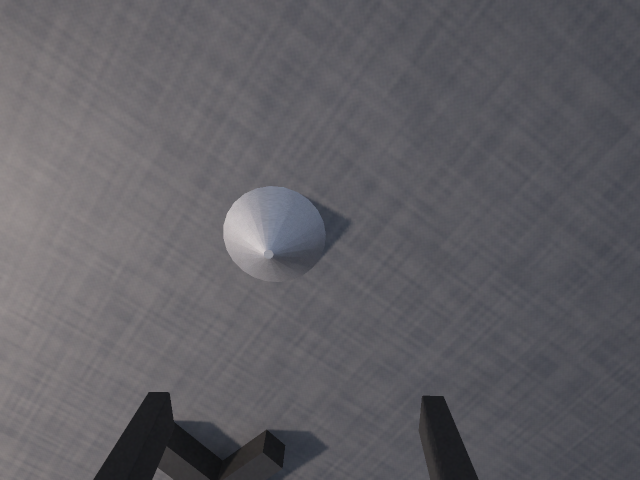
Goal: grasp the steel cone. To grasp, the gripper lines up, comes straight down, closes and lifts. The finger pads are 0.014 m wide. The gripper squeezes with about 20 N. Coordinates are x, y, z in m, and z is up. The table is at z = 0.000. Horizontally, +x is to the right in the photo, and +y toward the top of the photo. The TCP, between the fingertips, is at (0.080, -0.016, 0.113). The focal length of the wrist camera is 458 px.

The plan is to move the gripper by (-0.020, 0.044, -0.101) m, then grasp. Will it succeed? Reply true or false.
false
